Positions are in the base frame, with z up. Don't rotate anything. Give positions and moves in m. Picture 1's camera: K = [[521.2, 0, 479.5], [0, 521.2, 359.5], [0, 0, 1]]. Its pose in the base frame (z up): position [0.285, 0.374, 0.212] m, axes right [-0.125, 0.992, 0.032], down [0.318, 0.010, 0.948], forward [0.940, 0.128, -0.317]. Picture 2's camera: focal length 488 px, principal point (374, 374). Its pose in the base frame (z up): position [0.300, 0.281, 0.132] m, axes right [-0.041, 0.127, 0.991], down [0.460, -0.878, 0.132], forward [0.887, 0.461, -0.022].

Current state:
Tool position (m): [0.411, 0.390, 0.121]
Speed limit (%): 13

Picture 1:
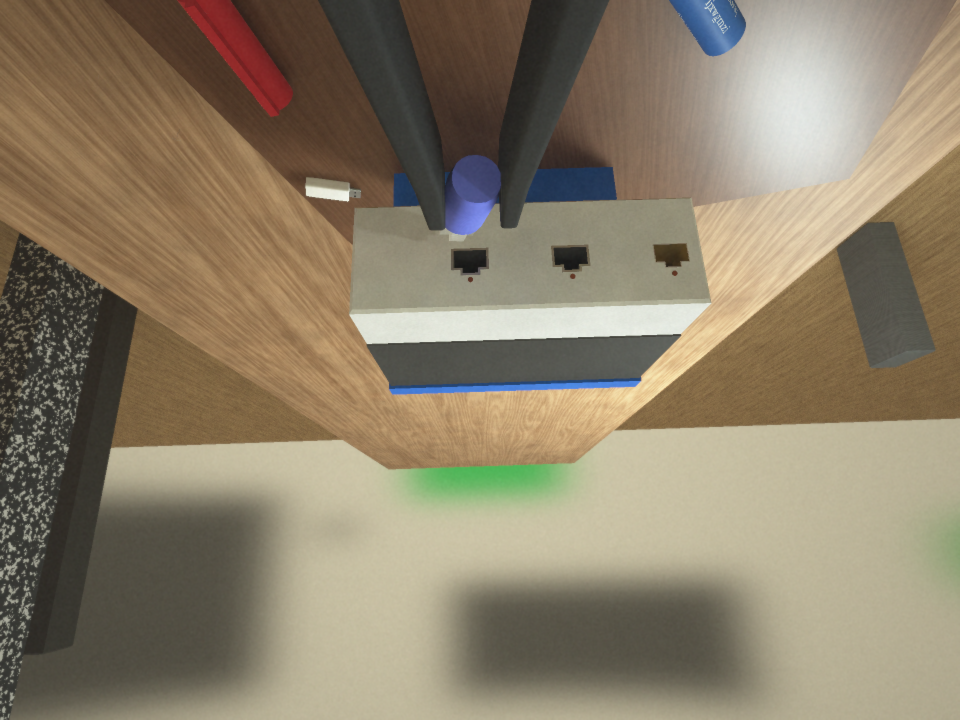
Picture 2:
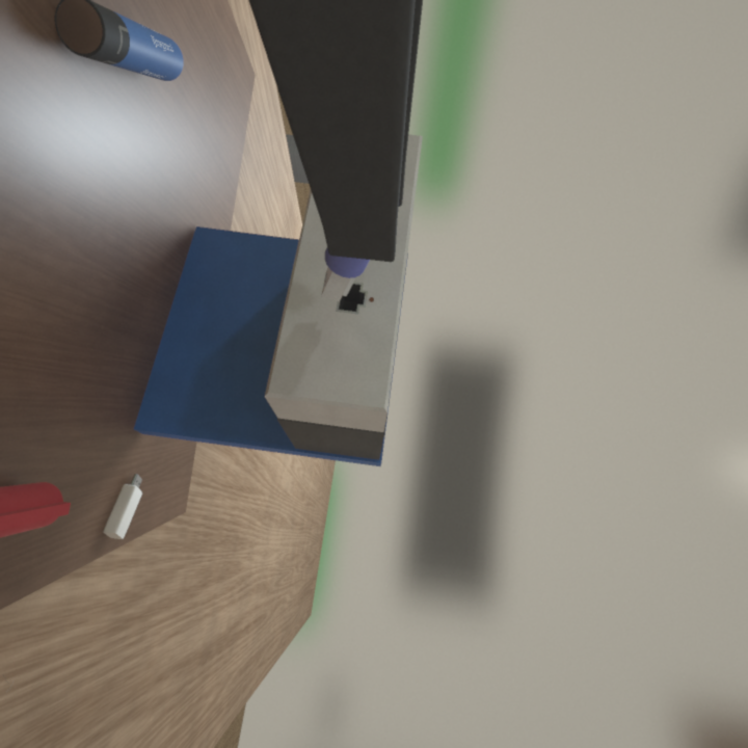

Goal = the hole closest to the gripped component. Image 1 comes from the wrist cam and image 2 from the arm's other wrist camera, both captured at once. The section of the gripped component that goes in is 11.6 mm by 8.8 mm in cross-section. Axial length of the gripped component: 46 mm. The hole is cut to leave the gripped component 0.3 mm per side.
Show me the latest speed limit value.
13%
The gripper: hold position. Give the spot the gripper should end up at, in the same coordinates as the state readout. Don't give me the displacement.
[0.411, 0.390, 0.121]
